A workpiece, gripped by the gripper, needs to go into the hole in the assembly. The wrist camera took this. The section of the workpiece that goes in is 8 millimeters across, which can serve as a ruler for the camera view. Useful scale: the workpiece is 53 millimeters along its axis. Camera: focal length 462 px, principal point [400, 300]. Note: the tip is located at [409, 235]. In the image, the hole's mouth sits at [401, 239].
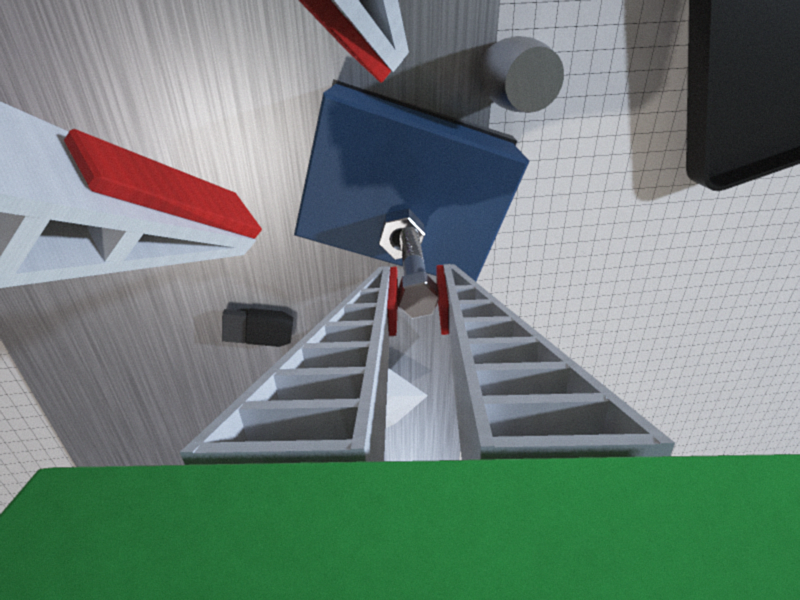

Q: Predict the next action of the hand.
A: Swing the workpiece's rear end 3.2 degrees to the left, pivoting on its tip. Move the workpiece 3.2 mm to the left and 2.0 mm further from the camera. Then push it straight in.
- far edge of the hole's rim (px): [401, 248]
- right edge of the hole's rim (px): [411, 239]
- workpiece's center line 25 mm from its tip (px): [413, 262]
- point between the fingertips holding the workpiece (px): [417, 278]
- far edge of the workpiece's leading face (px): [409, 243]
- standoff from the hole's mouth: 0.4 mm
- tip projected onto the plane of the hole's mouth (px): [409, 235]
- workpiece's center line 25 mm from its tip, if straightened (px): [409, 261]
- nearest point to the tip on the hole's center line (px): [401, 239]
